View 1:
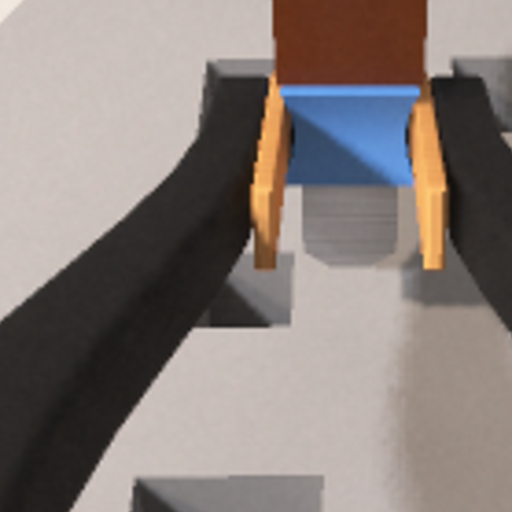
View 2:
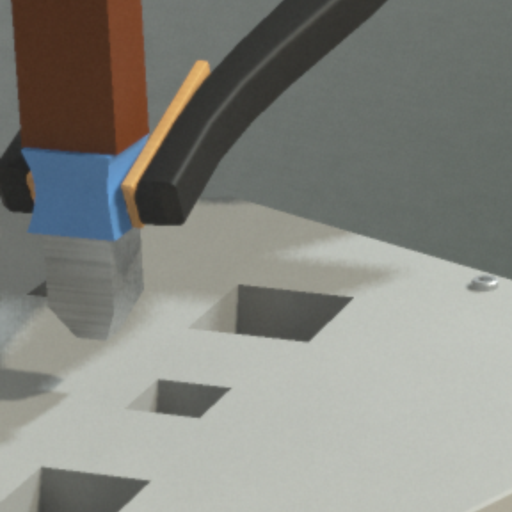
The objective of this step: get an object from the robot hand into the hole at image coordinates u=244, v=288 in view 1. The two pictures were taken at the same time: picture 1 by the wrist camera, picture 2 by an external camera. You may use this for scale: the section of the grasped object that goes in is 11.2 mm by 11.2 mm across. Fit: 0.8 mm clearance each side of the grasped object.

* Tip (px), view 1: (349, 251)
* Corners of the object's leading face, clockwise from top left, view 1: (329, 236), (369, 236), (370, 266), (329, 266)
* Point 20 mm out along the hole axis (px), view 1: (233, 180)
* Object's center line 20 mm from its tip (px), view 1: (349, 135)
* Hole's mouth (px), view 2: (178, 398)
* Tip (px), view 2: (98, 333)
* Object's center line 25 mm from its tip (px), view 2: (88, 185)
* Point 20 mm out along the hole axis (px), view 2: (173, 281)
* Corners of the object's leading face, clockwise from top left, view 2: (76, 337), (90, 326), (120, 329), (106, 340)
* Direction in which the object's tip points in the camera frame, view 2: [-0.01, 0.94, 0.33]
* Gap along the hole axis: 8.8 mm
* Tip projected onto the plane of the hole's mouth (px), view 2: (101, 384)
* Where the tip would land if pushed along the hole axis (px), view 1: (350, 297)
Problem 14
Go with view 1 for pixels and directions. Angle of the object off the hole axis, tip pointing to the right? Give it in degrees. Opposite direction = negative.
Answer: -1
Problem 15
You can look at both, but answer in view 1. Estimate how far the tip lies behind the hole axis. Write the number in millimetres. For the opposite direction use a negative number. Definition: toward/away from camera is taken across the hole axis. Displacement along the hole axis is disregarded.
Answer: -2.7
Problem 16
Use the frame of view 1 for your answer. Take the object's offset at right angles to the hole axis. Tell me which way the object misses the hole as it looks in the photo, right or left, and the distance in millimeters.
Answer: Right, 13.9 millimeters
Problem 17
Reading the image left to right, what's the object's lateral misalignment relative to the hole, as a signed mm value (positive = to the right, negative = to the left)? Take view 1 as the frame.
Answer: +13.9 mm
